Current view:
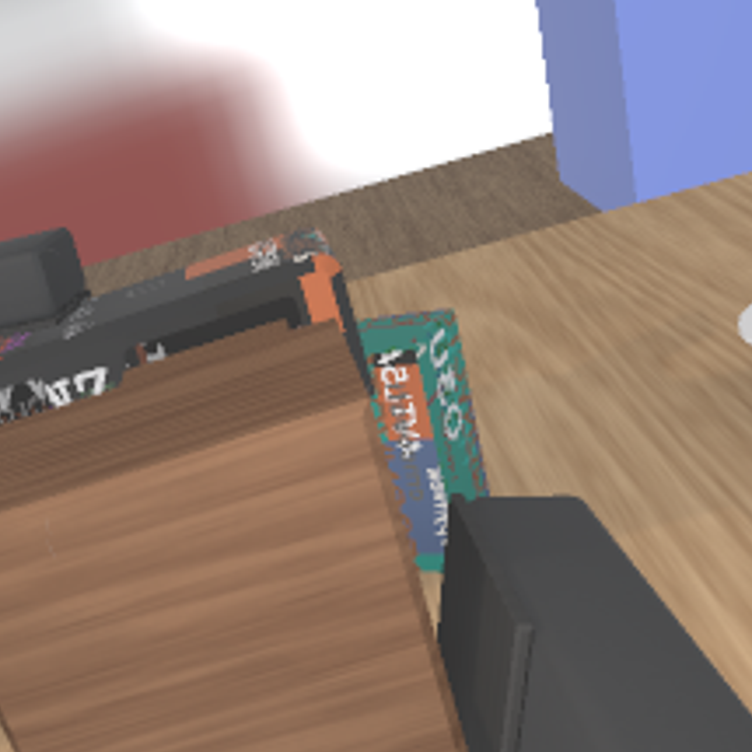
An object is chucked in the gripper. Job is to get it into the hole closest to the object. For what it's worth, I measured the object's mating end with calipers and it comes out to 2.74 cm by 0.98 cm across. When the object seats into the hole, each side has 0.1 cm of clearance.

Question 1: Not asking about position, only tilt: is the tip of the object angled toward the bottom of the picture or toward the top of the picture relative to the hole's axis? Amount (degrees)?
0.1° down

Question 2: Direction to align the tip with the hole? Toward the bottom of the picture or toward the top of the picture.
Up

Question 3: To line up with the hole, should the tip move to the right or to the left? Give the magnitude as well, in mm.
1 mm right

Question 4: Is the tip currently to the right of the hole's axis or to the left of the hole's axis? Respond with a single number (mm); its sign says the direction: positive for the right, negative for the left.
-1

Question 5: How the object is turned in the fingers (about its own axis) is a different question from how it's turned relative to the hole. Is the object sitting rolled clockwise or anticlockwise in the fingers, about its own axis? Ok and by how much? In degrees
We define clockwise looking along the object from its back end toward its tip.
17.9° anticlockwise

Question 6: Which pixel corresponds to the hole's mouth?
(218, 356)

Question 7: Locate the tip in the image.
(213, 373)

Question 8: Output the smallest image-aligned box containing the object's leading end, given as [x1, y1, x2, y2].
[123, 318, 303, 426]

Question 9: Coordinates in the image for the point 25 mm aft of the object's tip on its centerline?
(213, 420)

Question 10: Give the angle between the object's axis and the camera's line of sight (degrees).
15.1

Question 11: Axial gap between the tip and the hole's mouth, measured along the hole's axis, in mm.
Hard to tell from nearly end-on: about 0 to 18 mm. A side view would help.

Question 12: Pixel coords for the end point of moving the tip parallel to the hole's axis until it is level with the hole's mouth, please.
(213, 367)
